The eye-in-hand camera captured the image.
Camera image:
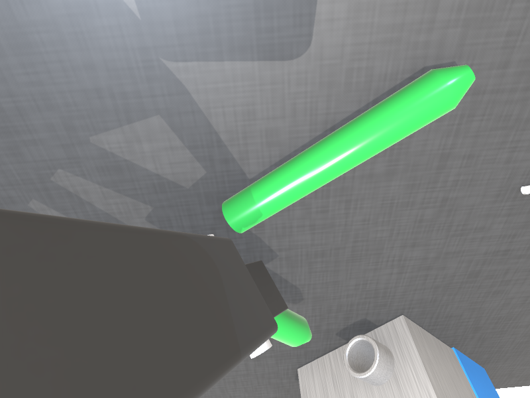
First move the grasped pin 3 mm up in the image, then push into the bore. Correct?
Not yet. Swing the grasped pin's tail end 5° farther from the camera, pivoting on its tip. Then make that move, and push it straight in.
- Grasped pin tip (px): (307, 336)
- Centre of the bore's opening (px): (359, 355)
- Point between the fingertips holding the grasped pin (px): (243, 303)
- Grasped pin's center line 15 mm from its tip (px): (282, 324)
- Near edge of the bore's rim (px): (372, 361)
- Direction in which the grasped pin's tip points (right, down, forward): [0.67, 0.50, 0.55]
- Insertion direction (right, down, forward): [0.71, 0.52, 0.48]
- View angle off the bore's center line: 37°
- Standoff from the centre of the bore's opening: 33 mm
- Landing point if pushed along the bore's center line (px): (358, 362)
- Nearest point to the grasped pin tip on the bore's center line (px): (309, 328)
